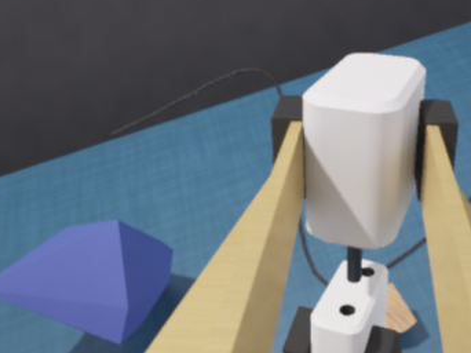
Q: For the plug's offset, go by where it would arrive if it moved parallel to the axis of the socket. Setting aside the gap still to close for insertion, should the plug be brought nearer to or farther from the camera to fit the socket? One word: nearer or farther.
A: farther

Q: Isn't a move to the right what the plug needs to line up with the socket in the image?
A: No

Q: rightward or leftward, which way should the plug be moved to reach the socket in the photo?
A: leftward

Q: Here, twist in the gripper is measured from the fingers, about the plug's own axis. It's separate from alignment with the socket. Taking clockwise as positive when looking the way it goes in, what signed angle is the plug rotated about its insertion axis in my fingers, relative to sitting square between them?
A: 15°
